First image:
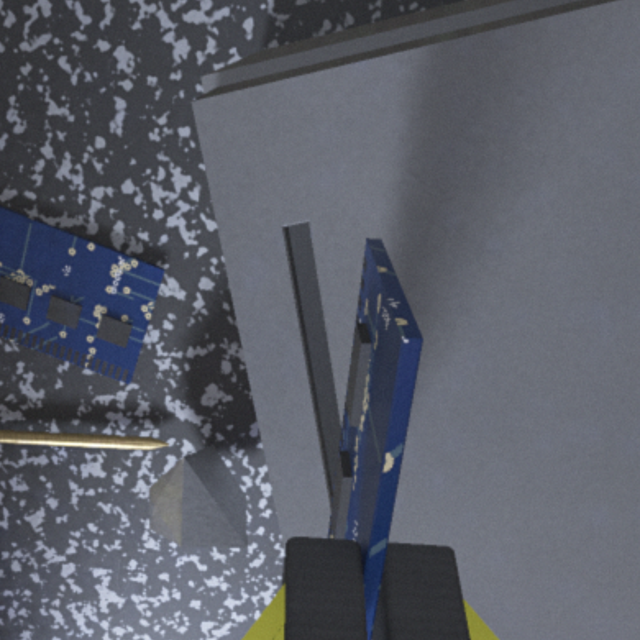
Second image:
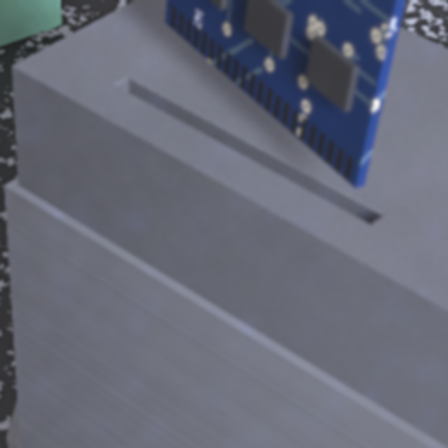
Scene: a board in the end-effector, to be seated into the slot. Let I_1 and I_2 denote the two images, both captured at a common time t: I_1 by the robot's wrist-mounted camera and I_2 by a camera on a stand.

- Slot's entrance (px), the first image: [328, 418]
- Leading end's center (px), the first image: [346, 439]
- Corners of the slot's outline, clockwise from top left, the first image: [284, 227], [308, 222], [364, 574], [344, 577]
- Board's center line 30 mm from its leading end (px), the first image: [367, 576]
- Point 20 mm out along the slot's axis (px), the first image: [326, 489]
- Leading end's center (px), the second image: [258, 100]
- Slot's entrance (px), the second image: [243, 146]
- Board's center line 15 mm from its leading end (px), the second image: [272, 3]
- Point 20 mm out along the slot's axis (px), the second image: [253, 22]
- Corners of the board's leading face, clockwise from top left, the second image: [165, 25], [174, 22], [362, 185], [353, 188]
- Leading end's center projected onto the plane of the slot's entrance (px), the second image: [254, 140]
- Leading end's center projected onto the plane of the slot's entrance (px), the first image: [346, 417]
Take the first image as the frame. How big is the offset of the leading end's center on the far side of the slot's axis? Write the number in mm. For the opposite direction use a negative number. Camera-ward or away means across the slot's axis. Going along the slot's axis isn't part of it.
-0.1
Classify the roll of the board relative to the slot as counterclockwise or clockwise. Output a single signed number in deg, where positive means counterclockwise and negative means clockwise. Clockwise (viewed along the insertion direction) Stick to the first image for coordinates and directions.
-15
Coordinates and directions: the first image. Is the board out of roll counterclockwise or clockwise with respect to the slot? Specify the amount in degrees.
Clockwise, 15°
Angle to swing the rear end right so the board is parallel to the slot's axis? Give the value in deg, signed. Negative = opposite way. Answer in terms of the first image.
-3
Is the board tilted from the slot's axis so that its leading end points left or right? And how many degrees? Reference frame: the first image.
Left, 3°
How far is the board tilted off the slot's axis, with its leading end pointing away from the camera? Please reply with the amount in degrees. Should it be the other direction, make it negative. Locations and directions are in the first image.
-1
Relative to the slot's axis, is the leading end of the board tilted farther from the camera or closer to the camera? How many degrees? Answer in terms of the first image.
Closer, 1°
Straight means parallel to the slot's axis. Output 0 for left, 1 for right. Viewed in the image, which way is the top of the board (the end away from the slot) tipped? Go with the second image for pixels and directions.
1
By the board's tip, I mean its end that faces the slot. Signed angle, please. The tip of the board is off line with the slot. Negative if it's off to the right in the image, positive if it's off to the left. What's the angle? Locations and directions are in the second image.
3°
